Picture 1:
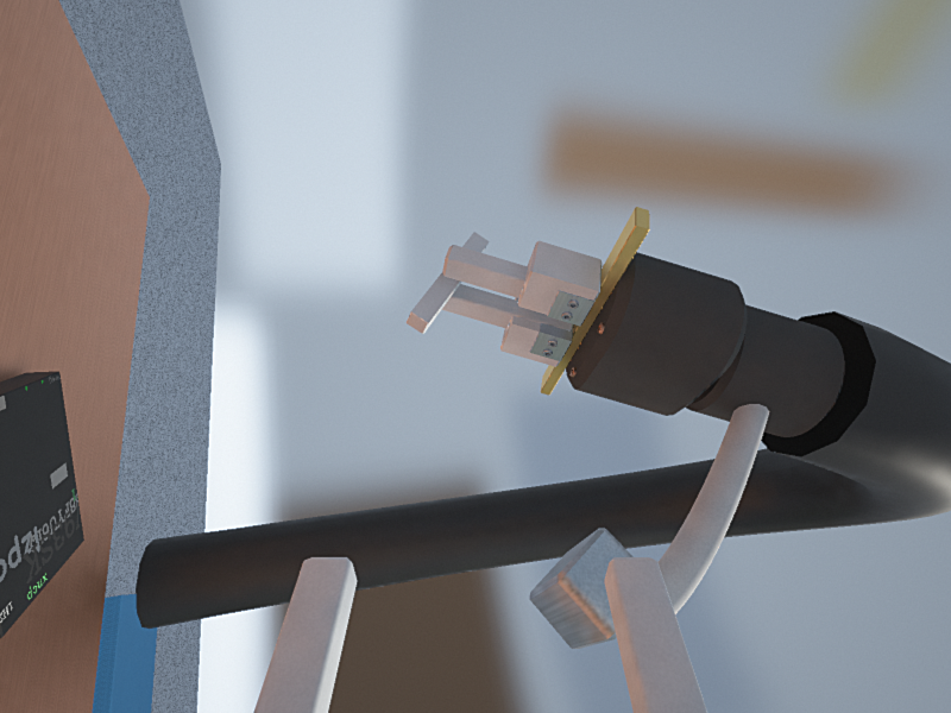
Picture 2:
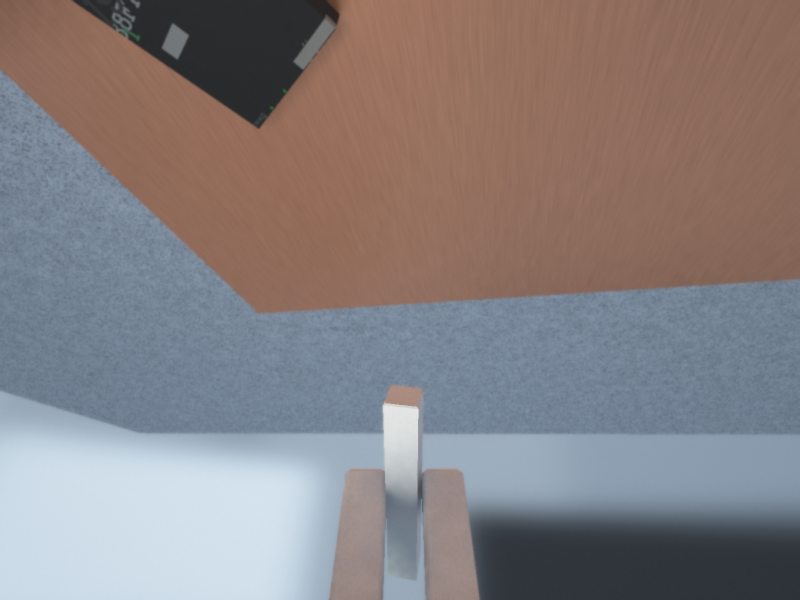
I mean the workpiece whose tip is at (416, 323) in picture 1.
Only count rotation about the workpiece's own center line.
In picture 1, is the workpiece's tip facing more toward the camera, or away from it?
toward
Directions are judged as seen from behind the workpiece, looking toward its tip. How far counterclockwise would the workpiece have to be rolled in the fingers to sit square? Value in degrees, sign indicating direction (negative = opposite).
-11
